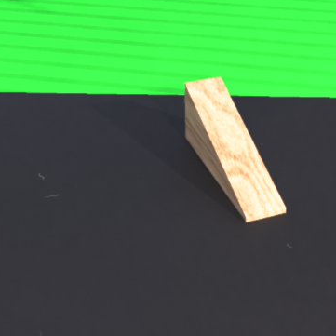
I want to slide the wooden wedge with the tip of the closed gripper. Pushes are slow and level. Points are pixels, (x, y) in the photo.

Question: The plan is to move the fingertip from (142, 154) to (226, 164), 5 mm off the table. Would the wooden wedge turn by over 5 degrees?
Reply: Yes.
